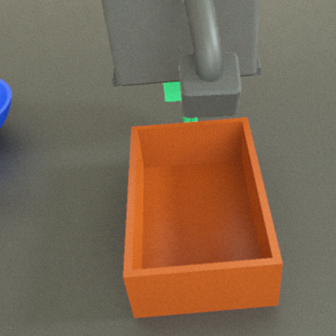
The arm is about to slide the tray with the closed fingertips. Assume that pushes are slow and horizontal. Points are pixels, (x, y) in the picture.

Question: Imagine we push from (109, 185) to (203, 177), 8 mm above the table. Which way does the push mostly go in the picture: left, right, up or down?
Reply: right

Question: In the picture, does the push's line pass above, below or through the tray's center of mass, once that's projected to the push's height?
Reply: Above it

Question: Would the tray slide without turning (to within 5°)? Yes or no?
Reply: No
